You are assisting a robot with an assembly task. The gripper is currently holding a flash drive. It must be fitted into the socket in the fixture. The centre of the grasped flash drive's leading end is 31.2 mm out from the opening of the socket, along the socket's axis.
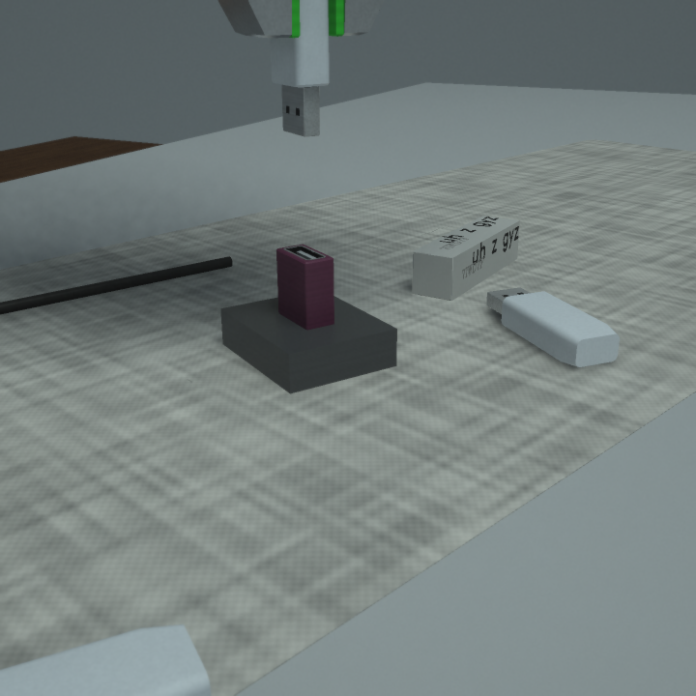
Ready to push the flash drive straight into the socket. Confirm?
Yes. It's lined up and straight, so slide it straight in.
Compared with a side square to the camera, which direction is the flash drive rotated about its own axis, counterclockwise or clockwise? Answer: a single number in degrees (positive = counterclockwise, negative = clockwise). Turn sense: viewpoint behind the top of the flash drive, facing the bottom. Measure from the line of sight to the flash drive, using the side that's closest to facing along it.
27.6
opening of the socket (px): (304, 252)
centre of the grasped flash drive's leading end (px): (301, 133)
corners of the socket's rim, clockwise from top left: (284, 248), (301, 246), (324, 256), (307, 259)
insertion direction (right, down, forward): [0.01, 0.93, 0.37]
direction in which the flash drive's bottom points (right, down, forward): [0.01, 0.93, 0.37]
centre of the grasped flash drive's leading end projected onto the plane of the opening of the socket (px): (304, 252)
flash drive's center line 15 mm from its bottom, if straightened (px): (299, 71)
